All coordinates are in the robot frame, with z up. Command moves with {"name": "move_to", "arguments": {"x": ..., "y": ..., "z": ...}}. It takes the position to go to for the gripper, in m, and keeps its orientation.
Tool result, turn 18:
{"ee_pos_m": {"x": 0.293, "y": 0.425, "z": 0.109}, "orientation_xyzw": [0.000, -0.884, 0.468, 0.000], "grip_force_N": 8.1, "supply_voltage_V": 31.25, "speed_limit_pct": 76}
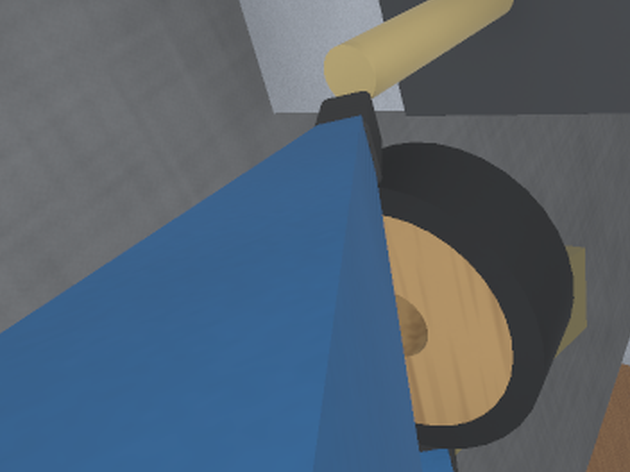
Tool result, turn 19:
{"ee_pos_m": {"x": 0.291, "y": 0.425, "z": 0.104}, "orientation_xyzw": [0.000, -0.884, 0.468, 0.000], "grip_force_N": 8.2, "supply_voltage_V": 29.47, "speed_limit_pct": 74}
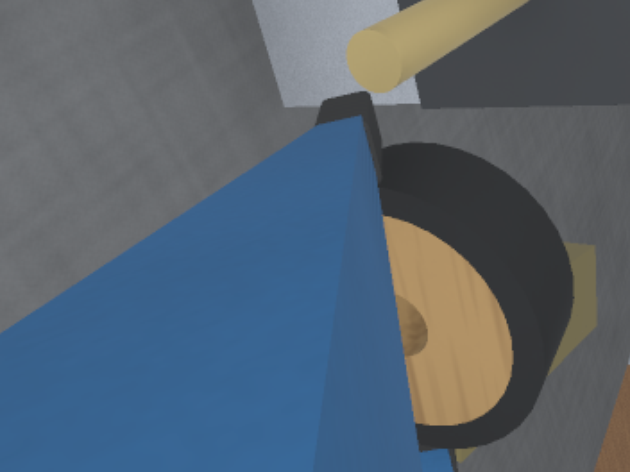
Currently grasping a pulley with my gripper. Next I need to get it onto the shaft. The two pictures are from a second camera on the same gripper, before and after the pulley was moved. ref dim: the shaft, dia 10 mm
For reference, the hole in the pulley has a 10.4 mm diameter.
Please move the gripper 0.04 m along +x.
{"name": "move_to", "arguments": {"x": 0.331, "y": 0.425, "z": 0.104}}
